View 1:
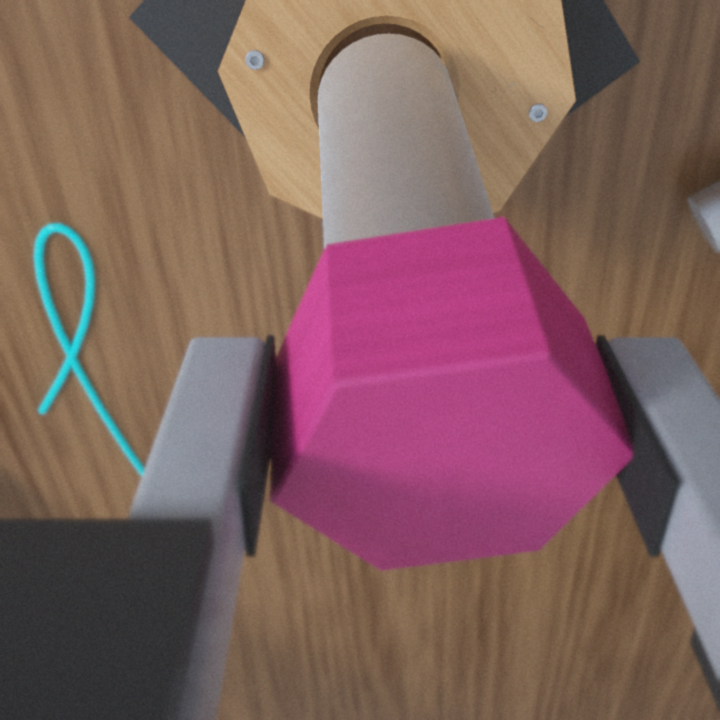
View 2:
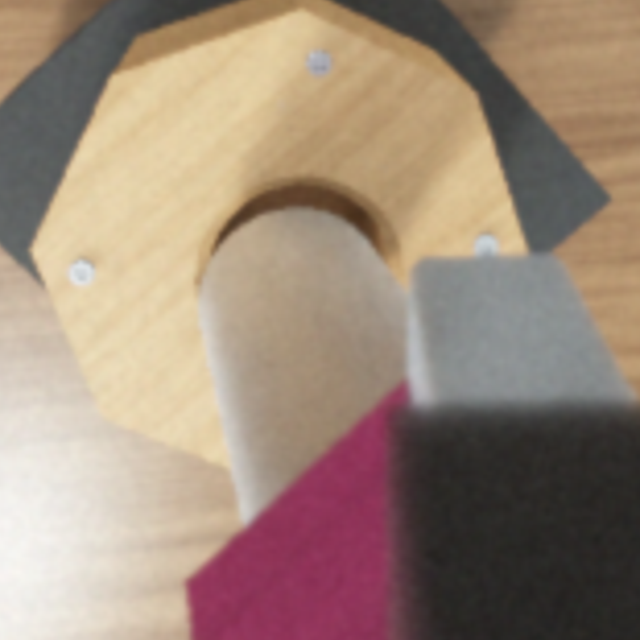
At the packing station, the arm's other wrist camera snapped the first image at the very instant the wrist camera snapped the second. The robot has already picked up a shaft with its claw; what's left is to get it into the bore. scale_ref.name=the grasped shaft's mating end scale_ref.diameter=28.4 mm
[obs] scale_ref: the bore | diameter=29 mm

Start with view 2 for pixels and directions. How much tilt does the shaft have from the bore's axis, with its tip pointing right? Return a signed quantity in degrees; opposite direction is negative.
-8
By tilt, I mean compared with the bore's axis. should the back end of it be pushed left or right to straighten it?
left
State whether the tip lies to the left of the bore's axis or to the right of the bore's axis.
left
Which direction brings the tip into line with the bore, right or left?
right
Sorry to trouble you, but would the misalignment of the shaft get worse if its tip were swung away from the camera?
Yes
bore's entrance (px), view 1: (384, 95)
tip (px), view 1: (385, 101)
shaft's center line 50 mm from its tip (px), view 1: (410, 243)
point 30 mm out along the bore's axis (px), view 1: (392, 148)
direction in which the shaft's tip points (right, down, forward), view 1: [-0.06, -0.70, 0.71]
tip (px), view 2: (293, 299)
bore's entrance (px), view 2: (300, 276)
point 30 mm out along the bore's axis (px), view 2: (311, 367)
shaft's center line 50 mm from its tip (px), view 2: (376, 478)
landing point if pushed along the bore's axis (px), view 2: (291, 278)
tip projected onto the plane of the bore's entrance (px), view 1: (383, 89)
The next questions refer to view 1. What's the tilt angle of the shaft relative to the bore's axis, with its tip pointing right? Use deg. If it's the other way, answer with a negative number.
-1
